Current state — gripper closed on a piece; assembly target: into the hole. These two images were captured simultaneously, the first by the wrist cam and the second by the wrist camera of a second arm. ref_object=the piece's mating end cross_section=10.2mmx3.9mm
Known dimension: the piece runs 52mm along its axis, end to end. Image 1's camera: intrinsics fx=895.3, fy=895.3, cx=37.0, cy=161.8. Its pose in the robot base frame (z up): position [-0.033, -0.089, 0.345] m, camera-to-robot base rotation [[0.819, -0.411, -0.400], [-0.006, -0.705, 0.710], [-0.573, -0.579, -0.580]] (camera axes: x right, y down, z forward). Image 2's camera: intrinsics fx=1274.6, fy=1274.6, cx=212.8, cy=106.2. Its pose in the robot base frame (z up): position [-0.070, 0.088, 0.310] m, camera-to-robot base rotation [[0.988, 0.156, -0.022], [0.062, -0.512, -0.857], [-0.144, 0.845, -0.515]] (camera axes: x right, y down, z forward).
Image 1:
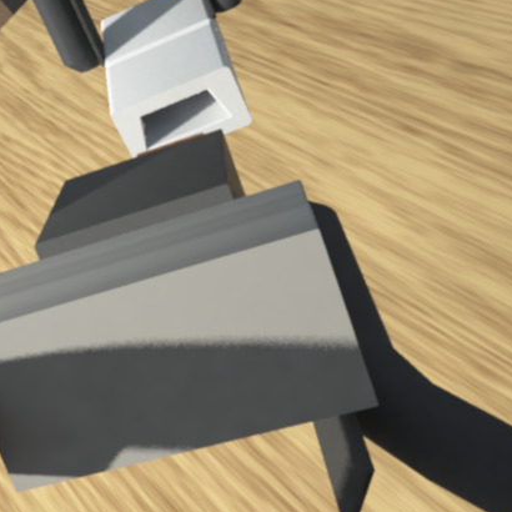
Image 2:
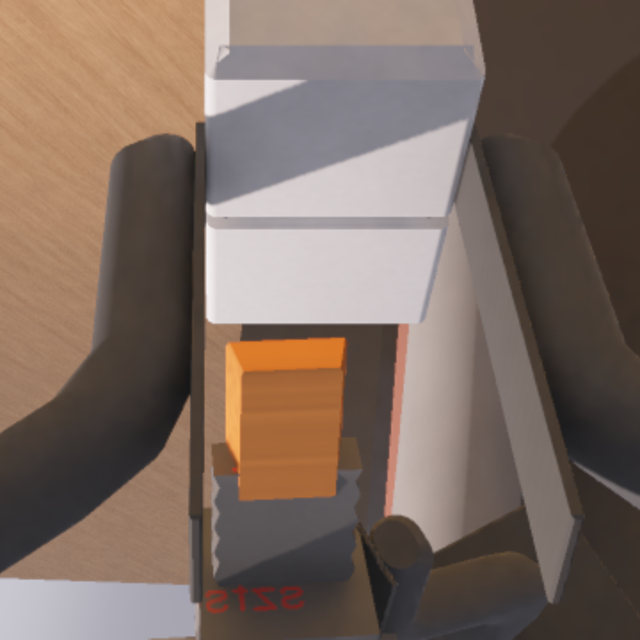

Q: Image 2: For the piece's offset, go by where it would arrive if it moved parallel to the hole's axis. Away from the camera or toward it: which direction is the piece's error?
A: Toward the camera.

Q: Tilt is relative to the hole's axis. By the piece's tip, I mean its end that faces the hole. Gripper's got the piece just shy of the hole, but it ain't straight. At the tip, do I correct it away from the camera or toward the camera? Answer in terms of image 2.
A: Toward

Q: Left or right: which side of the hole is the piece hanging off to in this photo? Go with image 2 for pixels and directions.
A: left

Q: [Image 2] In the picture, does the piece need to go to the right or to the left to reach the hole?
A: It needs to go to the right.

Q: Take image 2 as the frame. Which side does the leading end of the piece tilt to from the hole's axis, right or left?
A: left

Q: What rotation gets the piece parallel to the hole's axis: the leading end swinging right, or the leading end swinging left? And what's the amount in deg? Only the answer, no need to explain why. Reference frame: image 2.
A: 3° right

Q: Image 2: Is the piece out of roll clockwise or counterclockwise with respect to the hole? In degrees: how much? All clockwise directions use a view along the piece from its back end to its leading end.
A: 3° clockwise

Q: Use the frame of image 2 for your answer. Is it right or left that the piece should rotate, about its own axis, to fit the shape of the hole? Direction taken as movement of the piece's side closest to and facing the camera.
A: left

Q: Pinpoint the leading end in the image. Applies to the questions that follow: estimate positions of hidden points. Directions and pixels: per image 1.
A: x=175, y=156

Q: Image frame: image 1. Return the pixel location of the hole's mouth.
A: x=181, y=118

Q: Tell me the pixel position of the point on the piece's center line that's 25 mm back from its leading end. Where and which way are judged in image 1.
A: x=168, y=228

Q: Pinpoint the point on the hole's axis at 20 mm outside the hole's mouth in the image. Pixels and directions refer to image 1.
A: x=202, y=213

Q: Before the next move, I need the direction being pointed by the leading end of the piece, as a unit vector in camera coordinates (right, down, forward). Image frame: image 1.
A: [0.17, -0.28, 0.95]

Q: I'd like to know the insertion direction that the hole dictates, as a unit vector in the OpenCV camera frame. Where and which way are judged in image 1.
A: [0.01, -0.57, 0.82]

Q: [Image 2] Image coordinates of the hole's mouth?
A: x=313, y=268

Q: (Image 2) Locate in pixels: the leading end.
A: x=289, y=354

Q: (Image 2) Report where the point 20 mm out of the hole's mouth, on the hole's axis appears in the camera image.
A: x=299, y=392

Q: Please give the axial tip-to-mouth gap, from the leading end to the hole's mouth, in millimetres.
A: 10.1

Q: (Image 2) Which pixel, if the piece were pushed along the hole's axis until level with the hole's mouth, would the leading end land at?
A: x=295, y=288

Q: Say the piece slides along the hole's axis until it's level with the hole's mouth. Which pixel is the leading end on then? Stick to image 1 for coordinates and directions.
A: x=166, y=112

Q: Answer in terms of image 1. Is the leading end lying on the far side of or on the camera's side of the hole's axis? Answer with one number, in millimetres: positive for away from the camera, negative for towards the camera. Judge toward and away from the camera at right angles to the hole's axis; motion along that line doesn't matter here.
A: -1.4

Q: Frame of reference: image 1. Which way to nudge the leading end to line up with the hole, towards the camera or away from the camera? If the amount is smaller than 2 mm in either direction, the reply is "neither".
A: neither

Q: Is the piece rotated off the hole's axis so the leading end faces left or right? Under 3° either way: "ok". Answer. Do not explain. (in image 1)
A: right

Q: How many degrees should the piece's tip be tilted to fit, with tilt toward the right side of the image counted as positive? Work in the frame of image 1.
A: -4°
